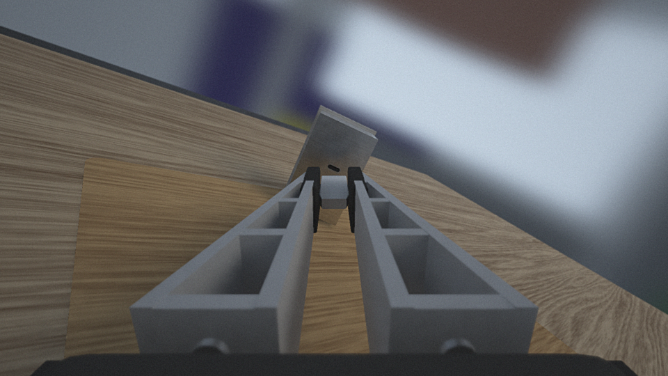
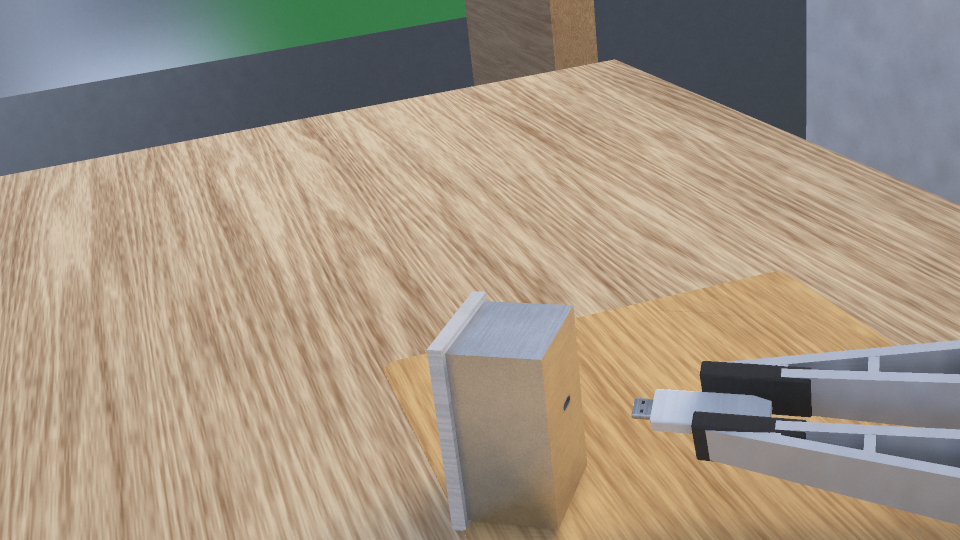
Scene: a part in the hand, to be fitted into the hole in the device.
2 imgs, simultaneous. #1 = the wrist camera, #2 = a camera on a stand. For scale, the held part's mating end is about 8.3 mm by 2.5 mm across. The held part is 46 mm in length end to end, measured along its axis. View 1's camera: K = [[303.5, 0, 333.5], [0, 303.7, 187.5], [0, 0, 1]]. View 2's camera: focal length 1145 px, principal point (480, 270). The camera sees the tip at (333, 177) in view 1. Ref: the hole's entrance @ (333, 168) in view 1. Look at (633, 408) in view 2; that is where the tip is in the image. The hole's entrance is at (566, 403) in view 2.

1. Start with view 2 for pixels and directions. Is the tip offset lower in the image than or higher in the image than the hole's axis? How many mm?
0.0 mm
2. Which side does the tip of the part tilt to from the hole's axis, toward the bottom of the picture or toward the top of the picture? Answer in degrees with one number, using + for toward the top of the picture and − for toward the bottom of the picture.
0
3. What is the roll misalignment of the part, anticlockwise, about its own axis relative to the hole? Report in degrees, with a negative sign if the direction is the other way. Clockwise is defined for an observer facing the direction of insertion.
+25
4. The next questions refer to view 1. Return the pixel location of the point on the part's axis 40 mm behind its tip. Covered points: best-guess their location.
(334, 199)
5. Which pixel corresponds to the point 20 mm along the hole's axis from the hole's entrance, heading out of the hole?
(333, 175)
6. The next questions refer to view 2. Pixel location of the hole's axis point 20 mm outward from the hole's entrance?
(622, 407)
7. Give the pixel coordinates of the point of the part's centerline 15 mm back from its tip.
(676, 411)
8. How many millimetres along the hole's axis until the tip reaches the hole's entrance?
24.0 mm
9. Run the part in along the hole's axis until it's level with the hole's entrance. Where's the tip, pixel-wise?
(566, 403)
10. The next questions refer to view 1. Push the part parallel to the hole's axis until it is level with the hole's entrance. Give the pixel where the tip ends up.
(333, 168)
